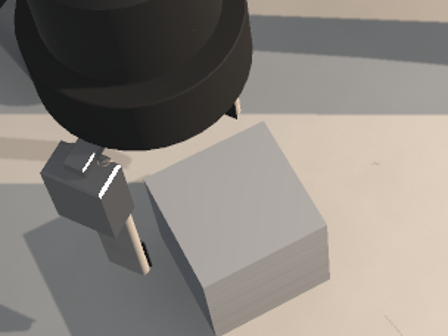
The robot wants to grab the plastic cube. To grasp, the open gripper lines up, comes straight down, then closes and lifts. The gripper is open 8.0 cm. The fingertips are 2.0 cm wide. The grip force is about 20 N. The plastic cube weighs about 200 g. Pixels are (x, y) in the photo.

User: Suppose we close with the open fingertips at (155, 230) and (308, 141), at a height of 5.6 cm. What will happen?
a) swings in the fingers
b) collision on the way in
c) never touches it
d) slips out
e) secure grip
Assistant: e
